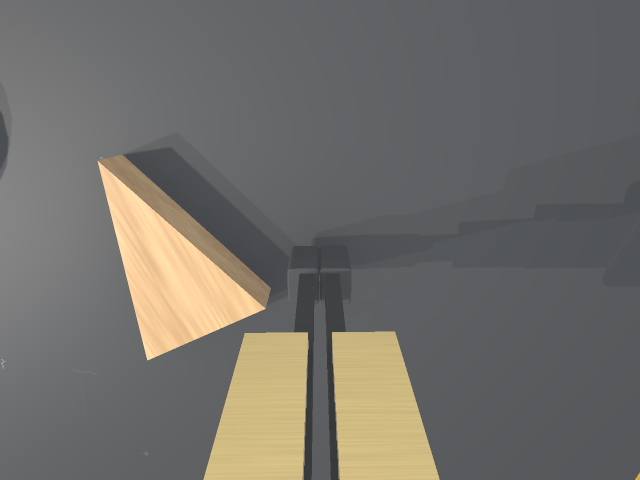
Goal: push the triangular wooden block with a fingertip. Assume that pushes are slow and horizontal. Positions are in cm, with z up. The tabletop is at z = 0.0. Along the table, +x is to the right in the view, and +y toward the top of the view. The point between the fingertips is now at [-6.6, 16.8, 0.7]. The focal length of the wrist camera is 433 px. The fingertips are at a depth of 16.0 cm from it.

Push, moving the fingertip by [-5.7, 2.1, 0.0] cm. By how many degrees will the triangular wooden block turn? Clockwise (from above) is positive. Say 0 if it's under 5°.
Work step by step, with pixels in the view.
The push goes from [319, 261] to [158, 205].
In the view, it goes mostly left.
The center of mass is at [180, 272].
The push's line passes above the center of mass.
Pushing left, above the center of mass, turns it counterclockwise.
Answer: -18
